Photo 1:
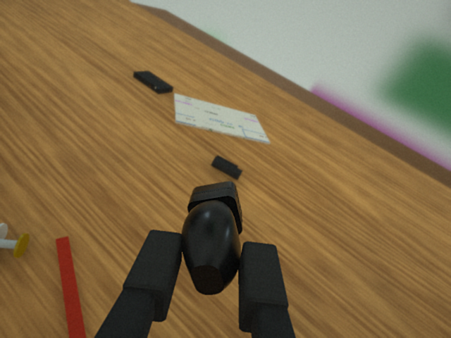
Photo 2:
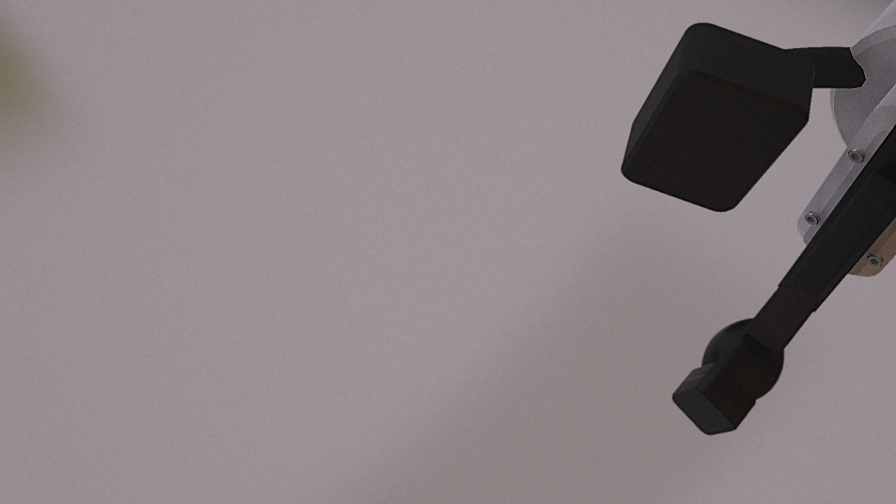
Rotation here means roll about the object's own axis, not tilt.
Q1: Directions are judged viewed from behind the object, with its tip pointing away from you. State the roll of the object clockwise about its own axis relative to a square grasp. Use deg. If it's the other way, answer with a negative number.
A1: -19.5

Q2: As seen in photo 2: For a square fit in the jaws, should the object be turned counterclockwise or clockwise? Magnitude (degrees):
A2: 19.5° counterclockwise

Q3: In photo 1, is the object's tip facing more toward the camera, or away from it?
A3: away
